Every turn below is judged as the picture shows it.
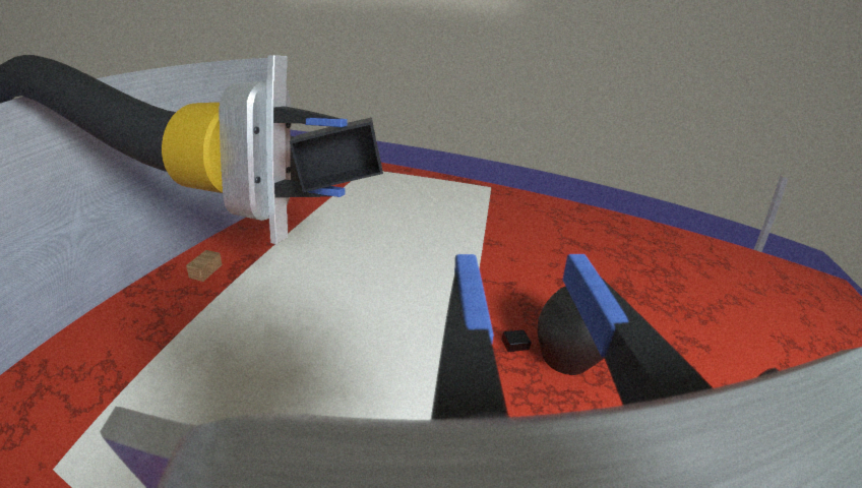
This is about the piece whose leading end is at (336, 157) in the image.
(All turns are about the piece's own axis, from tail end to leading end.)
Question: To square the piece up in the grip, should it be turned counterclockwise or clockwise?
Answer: Clockwise

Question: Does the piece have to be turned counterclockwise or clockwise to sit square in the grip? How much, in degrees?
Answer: 15° clockwise
